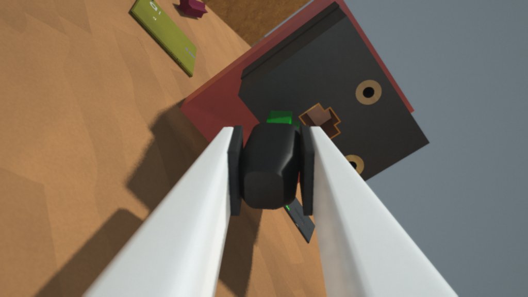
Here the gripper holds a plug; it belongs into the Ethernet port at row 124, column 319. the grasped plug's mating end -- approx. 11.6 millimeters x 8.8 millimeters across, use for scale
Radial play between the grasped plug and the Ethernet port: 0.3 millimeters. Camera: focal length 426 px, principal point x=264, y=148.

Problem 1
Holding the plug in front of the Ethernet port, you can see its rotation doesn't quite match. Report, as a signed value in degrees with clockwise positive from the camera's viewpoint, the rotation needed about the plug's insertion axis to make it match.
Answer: -36 degrees
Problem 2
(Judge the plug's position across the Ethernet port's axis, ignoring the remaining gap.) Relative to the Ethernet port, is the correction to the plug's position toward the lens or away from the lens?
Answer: Away from the lens
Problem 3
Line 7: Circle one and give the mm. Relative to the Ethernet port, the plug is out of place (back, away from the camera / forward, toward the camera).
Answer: Forward, toward the camera, 3.6 mm
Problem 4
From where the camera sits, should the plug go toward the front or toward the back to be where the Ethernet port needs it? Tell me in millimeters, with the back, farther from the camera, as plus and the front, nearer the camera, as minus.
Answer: +3.6 mm
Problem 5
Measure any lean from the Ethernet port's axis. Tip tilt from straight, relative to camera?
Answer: 2° away from the camera.
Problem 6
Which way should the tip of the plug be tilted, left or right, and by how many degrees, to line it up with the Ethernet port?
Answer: Left, 6 degrees
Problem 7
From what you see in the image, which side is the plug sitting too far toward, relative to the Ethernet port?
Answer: The left
